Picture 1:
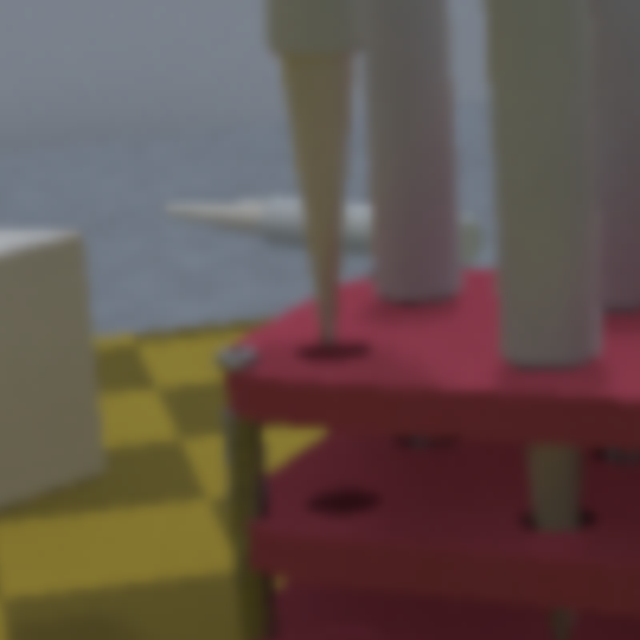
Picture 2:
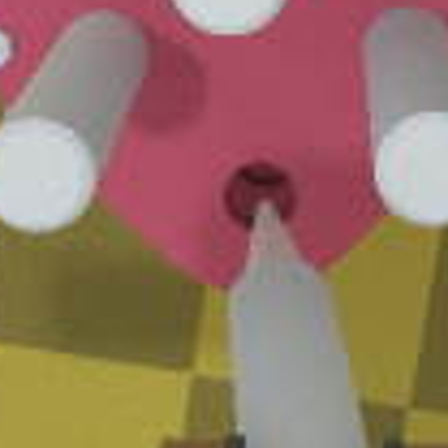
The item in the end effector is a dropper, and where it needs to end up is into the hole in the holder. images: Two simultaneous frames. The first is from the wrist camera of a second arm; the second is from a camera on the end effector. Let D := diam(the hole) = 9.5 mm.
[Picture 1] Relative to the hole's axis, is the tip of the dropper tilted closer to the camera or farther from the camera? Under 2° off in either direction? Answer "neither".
farther

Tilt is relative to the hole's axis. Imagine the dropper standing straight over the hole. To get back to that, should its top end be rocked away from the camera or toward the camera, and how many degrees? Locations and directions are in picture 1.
Away from the camera, 4 degrees.

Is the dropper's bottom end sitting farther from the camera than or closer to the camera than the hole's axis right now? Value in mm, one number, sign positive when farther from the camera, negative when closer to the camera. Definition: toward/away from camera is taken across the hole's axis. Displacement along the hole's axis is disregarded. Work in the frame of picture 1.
-1.0

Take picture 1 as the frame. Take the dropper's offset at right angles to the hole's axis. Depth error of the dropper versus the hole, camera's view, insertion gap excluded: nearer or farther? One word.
nearer
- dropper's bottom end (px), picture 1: (328, 340)
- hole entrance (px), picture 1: (334, 351)
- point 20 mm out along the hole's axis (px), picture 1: (323, 192)
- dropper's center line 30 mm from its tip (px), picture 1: (319, 101)
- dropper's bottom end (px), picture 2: (265, 206)
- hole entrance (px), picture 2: (260, 196)
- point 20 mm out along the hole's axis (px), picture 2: (254, 245)
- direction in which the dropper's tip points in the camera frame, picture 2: [-0.06, -0.20, 0.98]
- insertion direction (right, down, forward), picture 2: [0.02, -0.19, 0.98]
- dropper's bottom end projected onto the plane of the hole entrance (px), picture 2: (265, 203)
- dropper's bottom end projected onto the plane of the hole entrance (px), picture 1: (329, 353)
